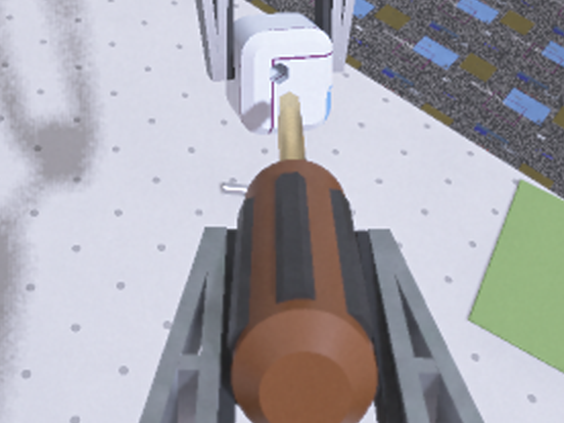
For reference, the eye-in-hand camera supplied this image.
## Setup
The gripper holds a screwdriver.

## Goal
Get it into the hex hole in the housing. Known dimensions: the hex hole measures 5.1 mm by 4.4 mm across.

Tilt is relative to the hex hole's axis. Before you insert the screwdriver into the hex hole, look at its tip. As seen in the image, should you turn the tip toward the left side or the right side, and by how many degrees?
The left side, 16 degrees

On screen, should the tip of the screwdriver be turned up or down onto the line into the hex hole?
up

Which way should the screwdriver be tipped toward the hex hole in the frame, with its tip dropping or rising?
rising

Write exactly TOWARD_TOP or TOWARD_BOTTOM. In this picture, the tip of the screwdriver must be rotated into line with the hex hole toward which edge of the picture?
TOWARD_TOP

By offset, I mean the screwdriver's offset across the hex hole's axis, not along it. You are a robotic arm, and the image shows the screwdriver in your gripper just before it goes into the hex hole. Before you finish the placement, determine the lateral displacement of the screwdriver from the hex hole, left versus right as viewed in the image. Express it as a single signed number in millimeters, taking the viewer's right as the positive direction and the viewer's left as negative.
-1.5 mm

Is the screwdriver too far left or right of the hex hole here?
left

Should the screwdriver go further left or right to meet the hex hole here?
right

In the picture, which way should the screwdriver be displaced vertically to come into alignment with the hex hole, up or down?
Up

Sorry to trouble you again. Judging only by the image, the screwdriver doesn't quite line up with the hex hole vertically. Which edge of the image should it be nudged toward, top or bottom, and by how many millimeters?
Top, 2.0 mm

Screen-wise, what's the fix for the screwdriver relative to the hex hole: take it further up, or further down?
Take it further up on the screen.
